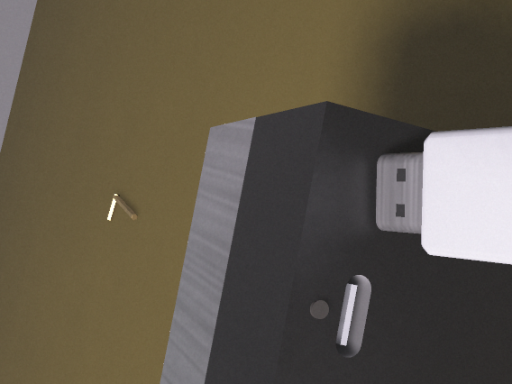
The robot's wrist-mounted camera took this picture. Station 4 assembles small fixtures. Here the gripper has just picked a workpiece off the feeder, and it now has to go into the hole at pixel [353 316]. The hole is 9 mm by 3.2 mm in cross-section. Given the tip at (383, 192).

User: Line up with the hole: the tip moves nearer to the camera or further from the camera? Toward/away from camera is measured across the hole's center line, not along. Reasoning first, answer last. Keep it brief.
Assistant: Tip at (383, 192), hole at (353, 316)
Gap along the axis ≈ 0.4 mm
Pushed straight in, it lands at (380, 192)
Its miss has a component of 14.3 px further from the camera
Scale that way ≈ 8.06 px/mm
Offset = 14.3 / 8.06 = 1.8 mm
Final answer: Nearer
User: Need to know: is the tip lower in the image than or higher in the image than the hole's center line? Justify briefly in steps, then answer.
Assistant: Tip at (383, 192), hole at (353, 316)
Gap along the axis ≈ 0.4 mm
Pushed straight in, it lands at (380, 192)
Its miss has a component of 126.2 px toward the top of the picture
Scale that way ≈ 9.27 px/mm
Offset = 126.2 / 9.27 = 13.6 mm
Final answer: Higher
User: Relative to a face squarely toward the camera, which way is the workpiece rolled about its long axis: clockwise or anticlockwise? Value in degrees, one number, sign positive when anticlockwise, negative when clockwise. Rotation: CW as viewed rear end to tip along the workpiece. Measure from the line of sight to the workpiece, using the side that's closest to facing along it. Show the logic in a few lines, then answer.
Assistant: Across its tip, its midline runs from (382, 230) to (384, 154)
Square to the camera, that would run from (381, 230) to (384, 154)
So it's rolled about 1° anticlockwise
Final answer: +1
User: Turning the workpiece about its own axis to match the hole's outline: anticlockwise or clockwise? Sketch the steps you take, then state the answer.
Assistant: Across its tip, its midline runs from (382, 230) to (384, 154)
Matched to the hole, that would run from (376, 229) to (389, 155)
So it's rolled about 12° anticlockwise
Final answer: Clockwise
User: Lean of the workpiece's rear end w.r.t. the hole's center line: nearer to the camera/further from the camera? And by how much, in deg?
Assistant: 10° further
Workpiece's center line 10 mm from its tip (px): (470, 194)
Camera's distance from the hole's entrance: 8.1 cm
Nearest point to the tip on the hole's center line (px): (356, 316)
